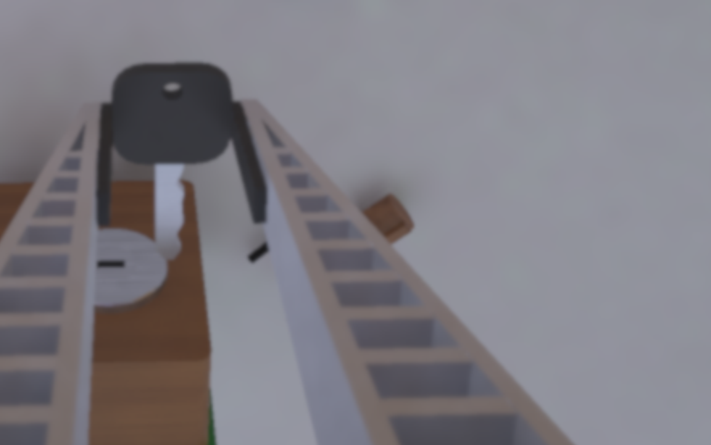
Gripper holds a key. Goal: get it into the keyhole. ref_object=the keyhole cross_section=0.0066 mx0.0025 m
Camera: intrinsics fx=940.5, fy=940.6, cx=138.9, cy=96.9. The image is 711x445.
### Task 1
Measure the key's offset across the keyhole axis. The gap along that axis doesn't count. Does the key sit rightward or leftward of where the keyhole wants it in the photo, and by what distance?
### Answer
Rightward, 14 mm
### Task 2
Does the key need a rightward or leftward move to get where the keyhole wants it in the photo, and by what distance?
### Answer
Leftward, 14 mm
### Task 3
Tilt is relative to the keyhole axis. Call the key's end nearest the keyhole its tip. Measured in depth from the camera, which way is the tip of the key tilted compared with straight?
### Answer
Away from the camera
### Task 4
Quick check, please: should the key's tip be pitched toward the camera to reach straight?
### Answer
Yes
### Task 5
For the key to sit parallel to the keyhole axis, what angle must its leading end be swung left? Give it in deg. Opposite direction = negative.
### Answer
0
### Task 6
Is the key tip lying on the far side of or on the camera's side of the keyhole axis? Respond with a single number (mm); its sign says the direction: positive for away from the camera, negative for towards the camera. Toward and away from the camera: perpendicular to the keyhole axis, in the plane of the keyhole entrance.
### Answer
-9
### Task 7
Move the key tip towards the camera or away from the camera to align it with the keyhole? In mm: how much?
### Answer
9 mm away
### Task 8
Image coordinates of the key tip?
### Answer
(169, 255)
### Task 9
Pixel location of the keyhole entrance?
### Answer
(110, 264)
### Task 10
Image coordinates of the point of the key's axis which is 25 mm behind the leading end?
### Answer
(170, 174)
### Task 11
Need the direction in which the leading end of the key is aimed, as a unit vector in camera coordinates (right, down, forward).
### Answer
[0.01, 0.78, 0.62]
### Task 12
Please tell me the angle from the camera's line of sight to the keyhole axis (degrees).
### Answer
48
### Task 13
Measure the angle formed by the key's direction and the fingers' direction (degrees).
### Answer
73
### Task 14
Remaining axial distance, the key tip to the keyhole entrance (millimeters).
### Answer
10 mm
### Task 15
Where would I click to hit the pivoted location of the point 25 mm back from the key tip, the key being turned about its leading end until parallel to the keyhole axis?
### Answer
(170, 166)
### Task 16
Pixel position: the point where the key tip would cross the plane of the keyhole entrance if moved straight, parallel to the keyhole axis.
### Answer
(168, 289)
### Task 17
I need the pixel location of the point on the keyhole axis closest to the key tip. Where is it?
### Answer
(109, 230)
